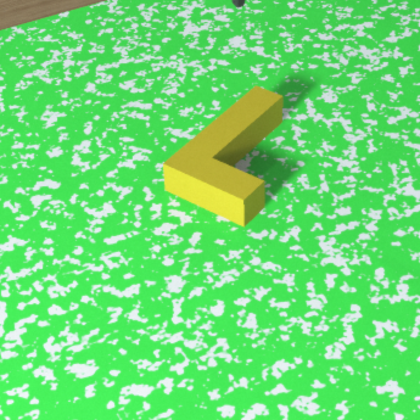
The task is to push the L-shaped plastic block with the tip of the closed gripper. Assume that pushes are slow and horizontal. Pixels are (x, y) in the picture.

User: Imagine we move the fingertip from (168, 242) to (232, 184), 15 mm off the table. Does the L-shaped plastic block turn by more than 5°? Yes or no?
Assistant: Yes
